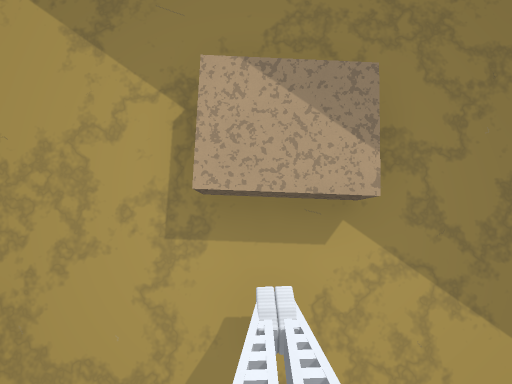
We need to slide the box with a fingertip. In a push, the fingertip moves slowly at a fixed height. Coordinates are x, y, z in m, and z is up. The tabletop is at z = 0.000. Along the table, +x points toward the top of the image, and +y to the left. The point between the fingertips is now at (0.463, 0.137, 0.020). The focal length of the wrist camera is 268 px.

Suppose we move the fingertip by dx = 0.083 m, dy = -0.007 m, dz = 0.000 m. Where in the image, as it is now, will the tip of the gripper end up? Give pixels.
(285, 137)

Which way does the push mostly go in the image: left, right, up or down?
up

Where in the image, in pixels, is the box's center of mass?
(284, 133)

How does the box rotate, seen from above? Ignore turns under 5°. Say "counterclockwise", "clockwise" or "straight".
straight
